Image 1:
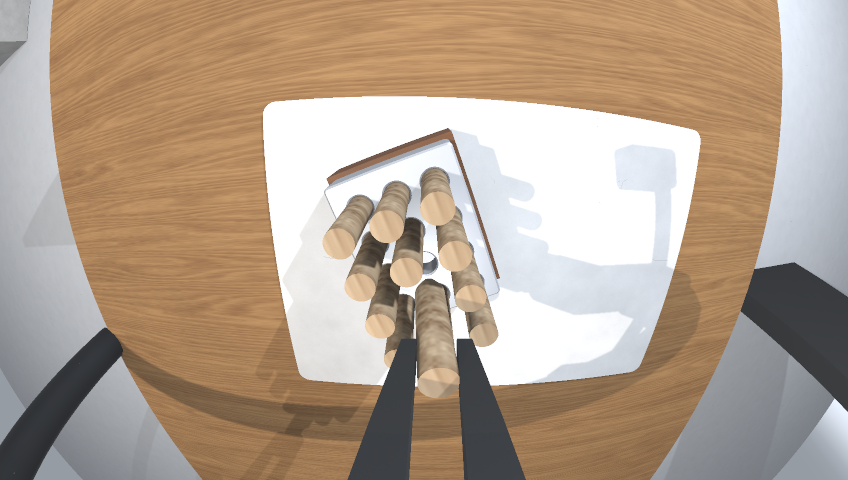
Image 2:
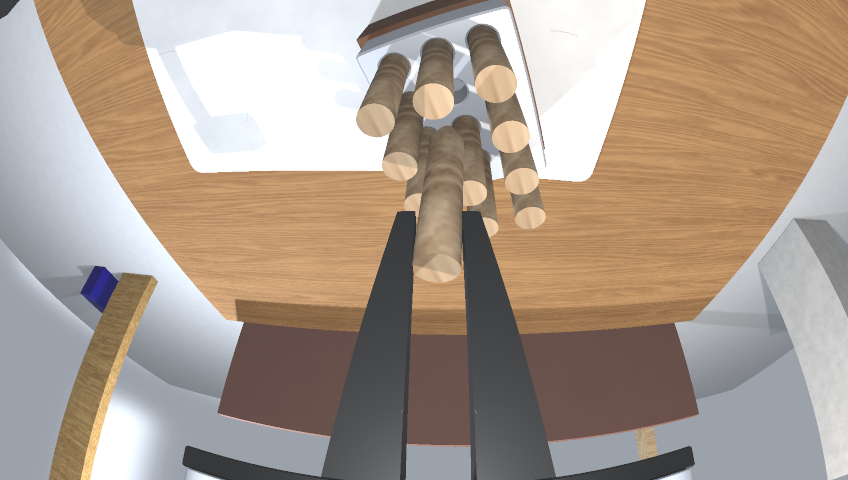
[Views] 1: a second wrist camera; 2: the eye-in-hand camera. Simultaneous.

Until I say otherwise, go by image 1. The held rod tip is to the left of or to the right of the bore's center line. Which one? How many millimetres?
Right, 2.7 mm
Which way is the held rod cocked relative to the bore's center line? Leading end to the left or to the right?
Left
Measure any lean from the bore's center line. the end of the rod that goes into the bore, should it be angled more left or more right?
right
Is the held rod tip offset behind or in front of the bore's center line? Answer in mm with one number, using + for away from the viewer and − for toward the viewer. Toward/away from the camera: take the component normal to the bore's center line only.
-4.5
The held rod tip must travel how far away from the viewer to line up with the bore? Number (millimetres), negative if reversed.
4.5
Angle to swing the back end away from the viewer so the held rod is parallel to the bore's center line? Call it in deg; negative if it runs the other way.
1
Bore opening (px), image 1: [424, 264]
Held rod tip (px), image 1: [429, 285]
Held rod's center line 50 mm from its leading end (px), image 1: [434, 338]
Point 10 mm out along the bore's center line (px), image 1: [424, 270]
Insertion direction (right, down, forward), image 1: [-0.02, -0.35, 0.94]
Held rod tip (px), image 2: [447, 133]
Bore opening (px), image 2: [452, 92]
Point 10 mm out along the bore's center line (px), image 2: [452, 100]
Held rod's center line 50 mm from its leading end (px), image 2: [441, 205]
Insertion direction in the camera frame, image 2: [0.04, -0.74, 0.67]
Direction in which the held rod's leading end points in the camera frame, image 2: [0.07, -0.75, 0.65]
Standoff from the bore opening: 37.3 mm
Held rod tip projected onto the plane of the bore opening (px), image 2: [447, 99]
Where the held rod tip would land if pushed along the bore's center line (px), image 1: [428, 257]
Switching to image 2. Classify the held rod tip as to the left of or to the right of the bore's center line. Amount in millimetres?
Left, 2.8 mm
